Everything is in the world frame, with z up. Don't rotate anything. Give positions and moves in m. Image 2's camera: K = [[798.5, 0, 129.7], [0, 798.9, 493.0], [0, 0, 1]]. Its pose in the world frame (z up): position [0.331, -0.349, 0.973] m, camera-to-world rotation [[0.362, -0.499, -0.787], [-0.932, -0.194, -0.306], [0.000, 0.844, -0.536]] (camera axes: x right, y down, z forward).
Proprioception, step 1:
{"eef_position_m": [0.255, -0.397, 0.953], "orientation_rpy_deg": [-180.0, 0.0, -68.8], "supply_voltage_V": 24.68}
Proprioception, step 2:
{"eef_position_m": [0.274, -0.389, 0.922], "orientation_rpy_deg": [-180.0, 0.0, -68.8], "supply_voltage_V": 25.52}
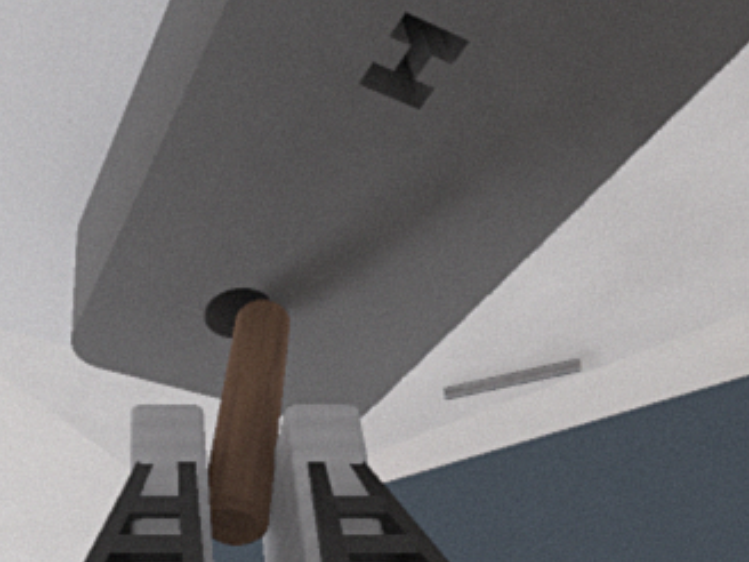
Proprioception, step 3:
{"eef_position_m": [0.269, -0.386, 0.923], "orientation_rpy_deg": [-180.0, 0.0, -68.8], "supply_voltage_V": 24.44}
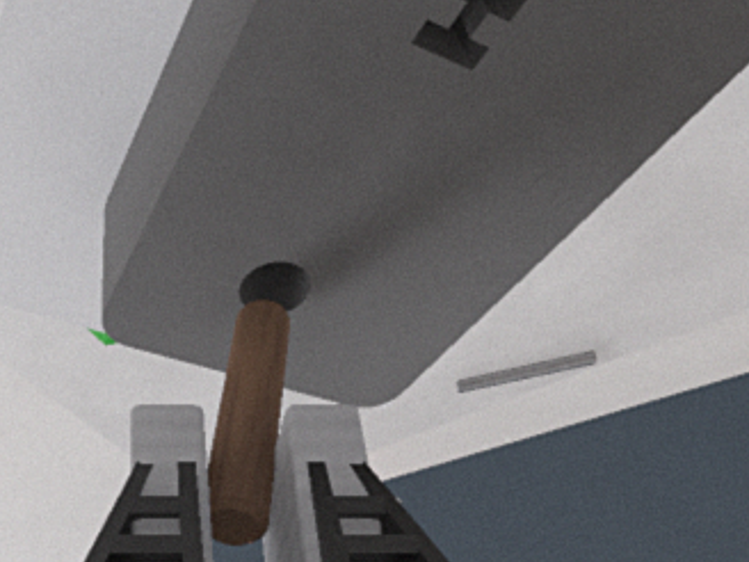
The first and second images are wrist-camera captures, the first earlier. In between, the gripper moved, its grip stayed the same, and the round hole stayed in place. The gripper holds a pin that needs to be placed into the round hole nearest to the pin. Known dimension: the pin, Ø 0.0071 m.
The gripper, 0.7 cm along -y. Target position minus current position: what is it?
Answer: [0.000, -0.007, 0.000]
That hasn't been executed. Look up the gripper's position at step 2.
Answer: [0.274, -0.389, 0.922]
